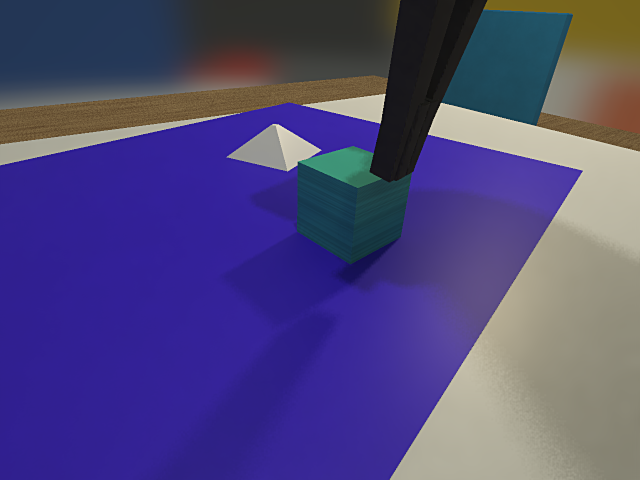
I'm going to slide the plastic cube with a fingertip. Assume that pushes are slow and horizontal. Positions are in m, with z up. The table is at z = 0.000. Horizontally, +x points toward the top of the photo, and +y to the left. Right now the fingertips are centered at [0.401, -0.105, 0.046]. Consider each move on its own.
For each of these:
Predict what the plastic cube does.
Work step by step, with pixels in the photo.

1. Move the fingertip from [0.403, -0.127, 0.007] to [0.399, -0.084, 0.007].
Center of mass: [351, 201]
Path: [425, 245] to [340, 247]
Looking along the push, its line passes 0.023 m left of the center of mass.
Pushing on the left turns it clockwise.
Answer: It slides, and turns clockwise by about 25° (seen from above).

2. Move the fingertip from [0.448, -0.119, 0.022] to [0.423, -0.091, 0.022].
Center of mass: [351, 201]
Path: [397, 180] to [352, 198]
The line of the push goes through the center of mass.
That leaves almost no lever to turn it.
Answer: It slides along with almost no turn.

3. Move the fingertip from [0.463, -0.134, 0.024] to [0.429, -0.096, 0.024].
Center of mass: [351, 201]
Path: [418, 168] to [362, 189]
Looking along the push, its line passes 0.001 m right of the center of mass.
That leaves almost no lever to turn it.
Answer: It slides along with almost no turn.
